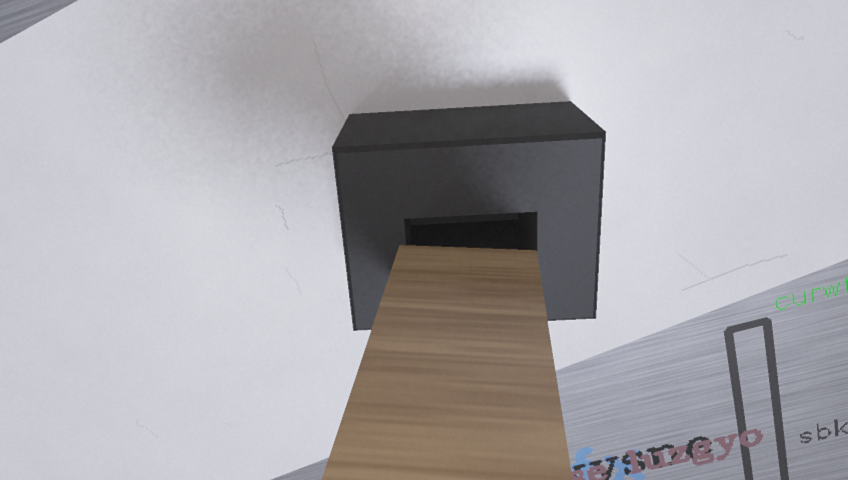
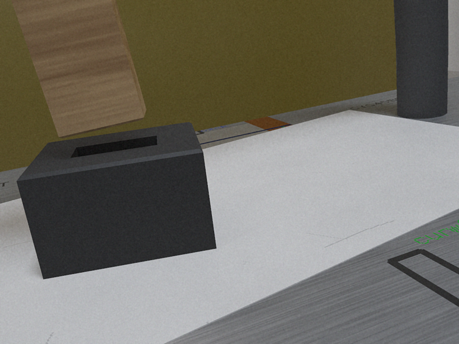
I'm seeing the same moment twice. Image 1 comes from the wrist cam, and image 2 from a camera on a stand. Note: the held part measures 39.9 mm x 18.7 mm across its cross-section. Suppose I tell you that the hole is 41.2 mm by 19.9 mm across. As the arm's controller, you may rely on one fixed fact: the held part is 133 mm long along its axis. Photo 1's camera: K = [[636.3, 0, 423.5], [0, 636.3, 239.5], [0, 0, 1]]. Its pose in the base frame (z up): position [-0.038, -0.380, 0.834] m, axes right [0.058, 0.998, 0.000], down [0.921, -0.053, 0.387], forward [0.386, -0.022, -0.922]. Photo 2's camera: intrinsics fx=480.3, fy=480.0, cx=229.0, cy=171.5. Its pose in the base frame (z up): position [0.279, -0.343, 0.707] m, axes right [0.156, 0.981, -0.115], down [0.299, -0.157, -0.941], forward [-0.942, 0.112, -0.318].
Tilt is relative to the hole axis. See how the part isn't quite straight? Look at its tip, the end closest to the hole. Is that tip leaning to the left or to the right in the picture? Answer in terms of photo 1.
Right
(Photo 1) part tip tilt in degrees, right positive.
6
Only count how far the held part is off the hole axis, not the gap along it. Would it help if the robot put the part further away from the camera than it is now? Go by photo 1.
No
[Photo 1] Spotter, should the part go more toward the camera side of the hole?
Yes
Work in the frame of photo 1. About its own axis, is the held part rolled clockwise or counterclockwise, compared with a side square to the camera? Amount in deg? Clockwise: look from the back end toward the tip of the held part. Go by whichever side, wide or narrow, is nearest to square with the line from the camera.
counterclockwise, 3 deg
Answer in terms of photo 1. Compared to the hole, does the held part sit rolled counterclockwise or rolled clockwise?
clockwise
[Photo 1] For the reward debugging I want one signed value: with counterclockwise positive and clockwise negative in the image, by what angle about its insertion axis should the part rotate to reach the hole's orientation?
3°
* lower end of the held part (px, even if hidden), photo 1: [466, 274]
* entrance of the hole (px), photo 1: [471, 244]
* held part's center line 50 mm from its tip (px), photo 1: [458, 371]
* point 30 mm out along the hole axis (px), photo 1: [479, 288]
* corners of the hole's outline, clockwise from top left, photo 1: [403, 218], [537, 211], [537, 270], [408, 276]
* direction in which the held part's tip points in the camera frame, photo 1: [0.10, -0.39, 0.91]
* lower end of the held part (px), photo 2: [105, 125]
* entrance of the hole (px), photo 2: [115, 146]
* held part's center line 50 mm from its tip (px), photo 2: [71, 18]
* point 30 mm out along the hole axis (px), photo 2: [103, 85]
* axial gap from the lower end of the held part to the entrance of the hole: 12.0 mm
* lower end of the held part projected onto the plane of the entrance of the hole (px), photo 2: [109, 149]
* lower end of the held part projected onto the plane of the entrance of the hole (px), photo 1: [464, 258]
